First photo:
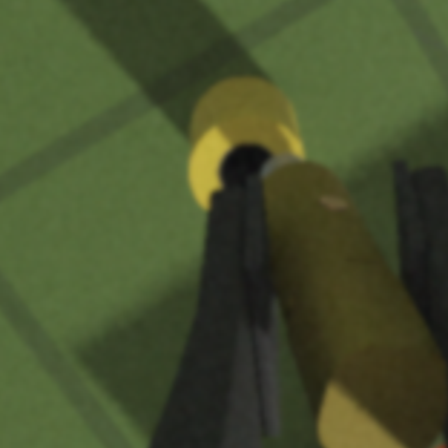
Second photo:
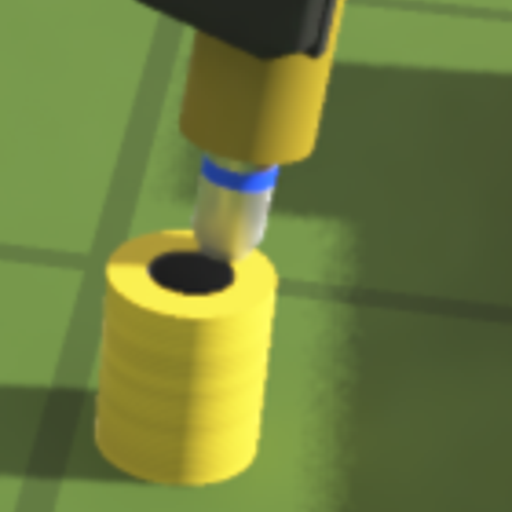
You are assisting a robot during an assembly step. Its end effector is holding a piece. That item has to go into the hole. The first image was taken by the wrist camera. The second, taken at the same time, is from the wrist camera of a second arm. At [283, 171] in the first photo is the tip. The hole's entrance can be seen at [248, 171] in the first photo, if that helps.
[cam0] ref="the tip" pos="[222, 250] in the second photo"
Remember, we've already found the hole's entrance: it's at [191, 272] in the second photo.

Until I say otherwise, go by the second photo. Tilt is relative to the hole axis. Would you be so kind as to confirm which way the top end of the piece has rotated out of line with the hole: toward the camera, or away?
Away

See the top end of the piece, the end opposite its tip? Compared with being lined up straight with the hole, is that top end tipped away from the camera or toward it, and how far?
Away from the camera, 4 degrees.

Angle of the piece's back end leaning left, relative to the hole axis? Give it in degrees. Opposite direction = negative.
-5

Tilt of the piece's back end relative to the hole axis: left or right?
Right

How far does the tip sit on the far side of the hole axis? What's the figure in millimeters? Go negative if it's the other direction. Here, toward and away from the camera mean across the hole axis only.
+3.0

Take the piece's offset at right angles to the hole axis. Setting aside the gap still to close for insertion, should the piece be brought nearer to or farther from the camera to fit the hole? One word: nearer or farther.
nearer
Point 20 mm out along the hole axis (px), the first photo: [255, 254]
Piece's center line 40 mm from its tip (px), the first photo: [377, 384]
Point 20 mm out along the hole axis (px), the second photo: [216, 15]
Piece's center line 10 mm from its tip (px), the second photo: [247, 123]
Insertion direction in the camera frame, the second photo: [-0.04, 0.82, 0.57]
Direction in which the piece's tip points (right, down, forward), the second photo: [-0.13, 0.85, 0.51]
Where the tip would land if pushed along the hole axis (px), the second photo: [222, 254]
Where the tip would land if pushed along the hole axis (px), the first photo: [282, 170]

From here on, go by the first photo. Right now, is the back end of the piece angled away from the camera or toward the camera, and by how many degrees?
Away from the camera, 2 degrees

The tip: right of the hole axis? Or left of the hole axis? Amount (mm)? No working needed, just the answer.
Right, 3.6 mm

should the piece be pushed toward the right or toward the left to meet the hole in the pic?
toward the left
